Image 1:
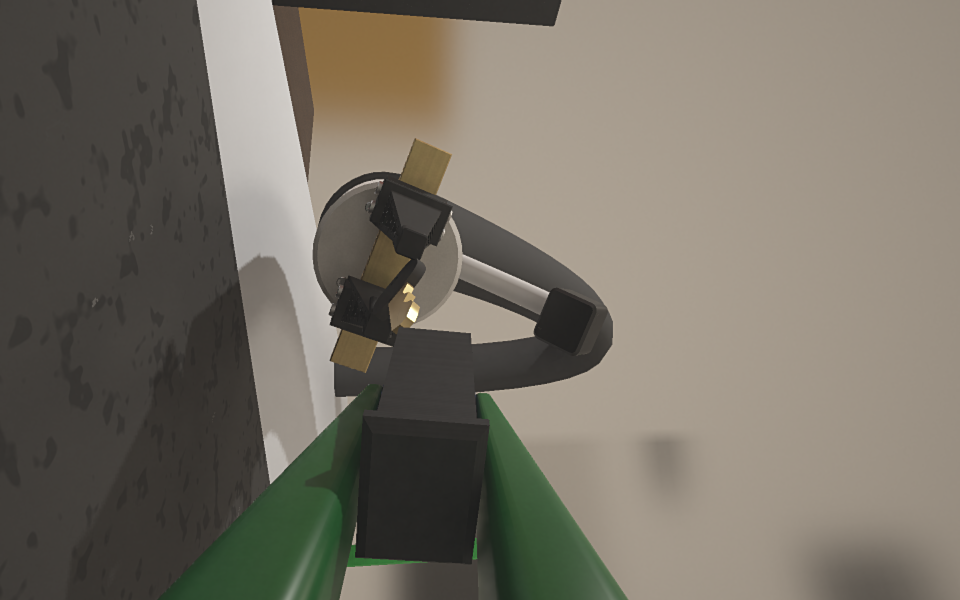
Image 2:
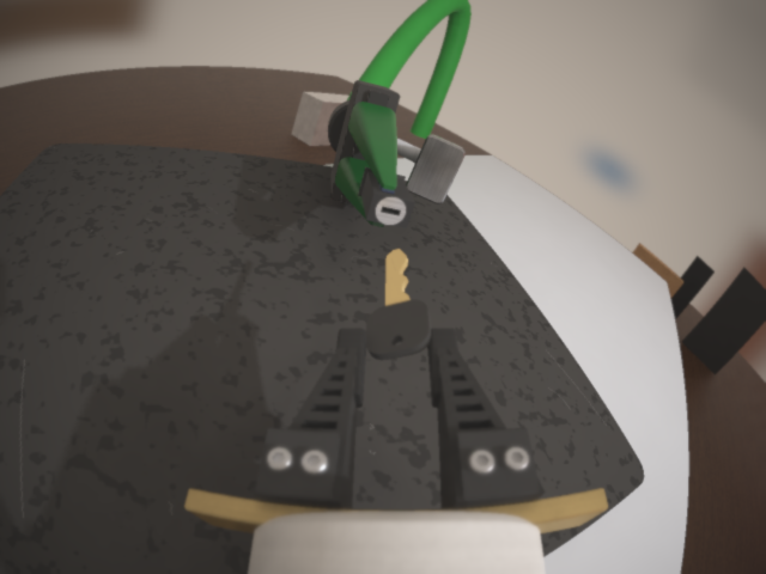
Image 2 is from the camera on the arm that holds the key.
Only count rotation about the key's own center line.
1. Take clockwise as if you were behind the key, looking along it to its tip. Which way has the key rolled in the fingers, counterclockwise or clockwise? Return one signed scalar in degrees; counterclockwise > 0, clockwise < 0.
+18
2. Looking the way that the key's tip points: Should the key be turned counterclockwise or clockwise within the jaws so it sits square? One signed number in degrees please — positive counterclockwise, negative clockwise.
-18
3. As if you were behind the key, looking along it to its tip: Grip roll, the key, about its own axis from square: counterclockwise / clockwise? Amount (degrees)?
counterclockwise, 18 degrees
